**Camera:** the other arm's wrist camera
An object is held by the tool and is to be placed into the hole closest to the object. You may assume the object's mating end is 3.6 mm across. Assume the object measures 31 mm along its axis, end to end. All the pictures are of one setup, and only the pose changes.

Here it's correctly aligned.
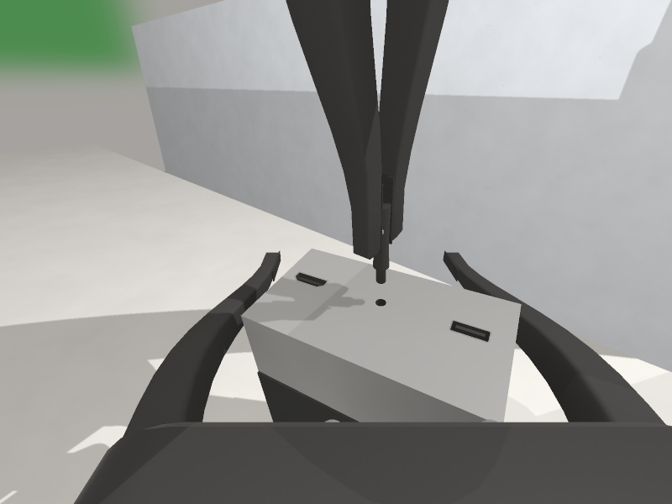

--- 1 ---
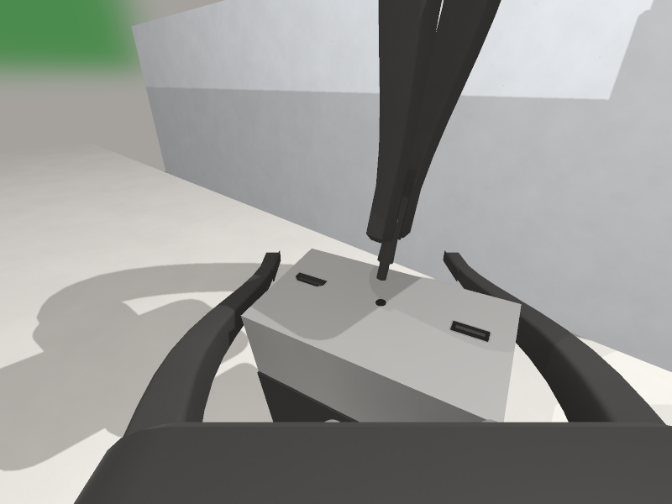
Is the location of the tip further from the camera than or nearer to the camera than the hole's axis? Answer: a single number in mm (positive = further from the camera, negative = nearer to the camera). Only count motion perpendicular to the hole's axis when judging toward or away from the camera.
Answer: +0.1
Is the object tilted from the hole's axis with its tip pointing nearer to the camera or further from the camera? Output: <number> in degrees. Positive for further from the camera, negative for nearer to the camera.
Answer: -17
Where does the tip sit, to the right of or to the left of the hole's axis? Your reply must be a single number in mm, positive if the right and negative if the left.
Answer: +0.1

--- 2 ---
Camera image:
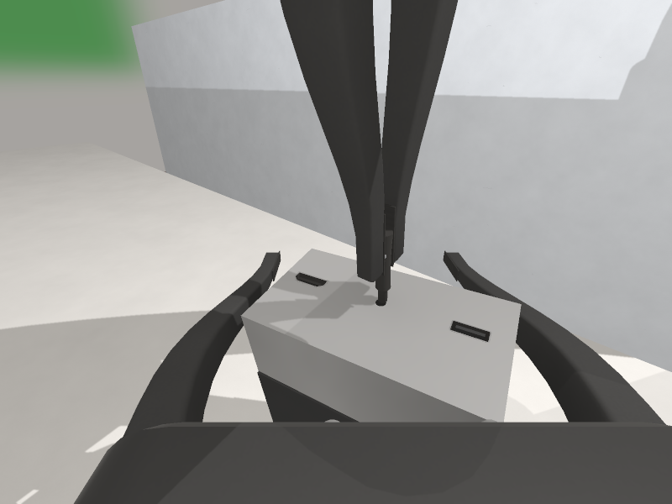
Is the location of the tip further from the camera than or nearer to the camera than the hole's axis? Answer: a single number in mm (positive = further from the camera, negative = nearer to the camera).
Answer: +1.3
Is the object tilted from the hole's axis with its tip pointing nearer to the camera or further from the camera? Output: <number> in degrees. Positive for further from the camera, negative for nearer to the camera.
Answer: 0
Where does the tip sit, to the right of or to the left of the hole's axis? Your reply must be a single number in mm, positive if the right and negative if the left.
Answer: +0.7

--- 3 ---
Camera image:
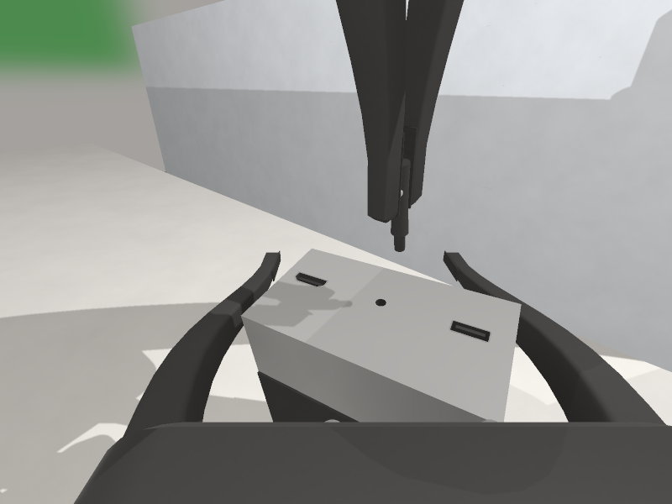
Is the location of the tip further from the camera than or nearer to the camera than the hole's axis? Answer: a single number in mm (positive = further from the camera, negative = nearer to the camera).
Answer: -0.6
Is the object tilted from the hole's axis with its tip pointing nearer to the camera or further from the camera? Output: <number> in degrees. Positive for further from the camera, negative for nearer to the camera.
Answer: +4
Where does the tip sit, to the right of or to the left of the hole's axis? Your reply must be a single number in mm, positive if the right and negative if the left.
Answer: +6.2

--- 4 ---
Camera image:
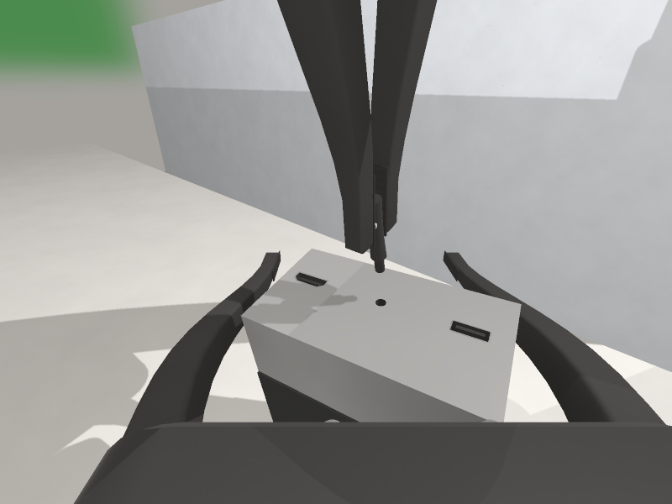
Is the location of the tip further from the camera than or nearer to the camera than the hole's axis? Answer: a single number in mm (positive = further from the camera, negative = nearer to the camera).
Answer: +2.0
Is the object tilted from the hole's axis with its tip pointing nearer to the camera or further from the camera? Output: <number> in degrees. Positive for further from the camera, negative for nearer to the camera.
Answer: +8
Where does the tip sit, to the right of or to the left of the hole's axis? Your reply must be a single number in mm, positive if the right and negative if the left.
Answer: -0.4

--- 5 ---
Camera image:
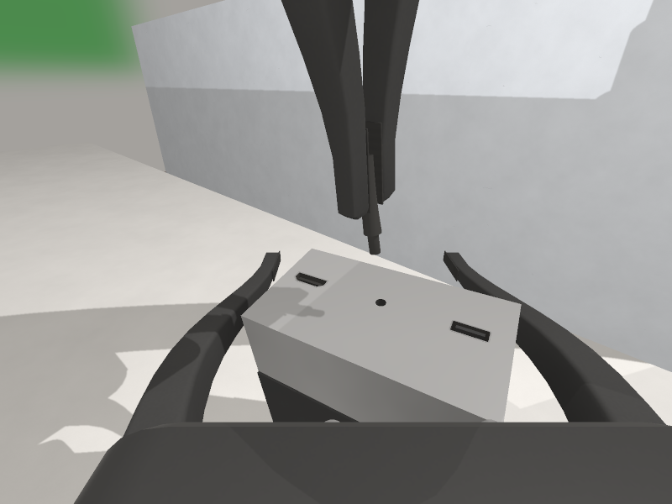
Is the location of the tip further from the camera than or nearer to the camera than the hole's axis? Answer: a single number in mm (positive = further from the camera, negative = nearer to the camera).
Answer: -6.5
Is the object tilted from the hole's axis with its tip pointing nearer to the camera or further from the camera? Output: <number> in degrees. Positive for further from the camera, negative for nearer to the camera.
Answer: -9
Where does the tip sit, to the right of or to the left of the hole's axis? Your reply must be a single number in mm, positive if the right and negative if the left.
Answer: -2.0

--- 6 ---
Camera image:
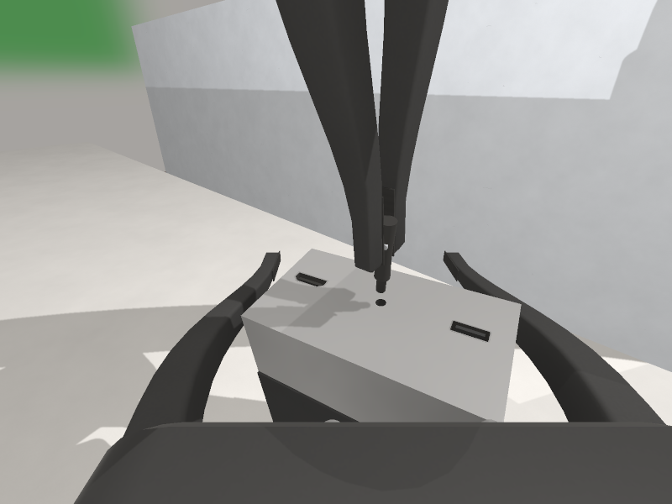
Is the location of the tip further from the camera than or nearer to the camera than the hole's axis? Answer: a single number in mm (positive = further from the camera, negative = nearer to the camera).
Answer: -1.5
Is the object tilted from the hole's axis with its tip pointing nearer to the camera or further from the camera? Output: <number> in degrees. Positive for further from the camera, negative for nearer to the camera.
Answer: +5
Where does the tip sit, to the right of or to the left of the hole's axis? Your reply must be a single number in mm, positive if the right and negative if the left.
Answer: -0.1

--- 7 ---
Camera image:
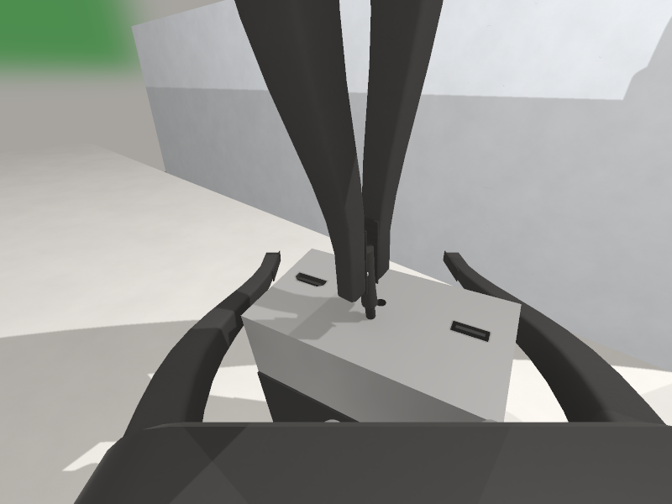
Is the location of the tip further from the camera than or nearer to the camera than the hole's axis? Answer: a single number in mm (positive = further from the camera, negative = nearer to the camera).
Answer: -7.5
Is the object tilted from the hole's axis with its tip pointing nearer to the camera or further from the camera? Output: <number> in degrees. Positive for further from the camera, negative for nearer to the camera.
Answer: +2
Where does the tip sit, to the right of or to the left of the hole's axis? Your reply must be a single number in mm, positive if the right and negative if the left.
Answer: -3.7
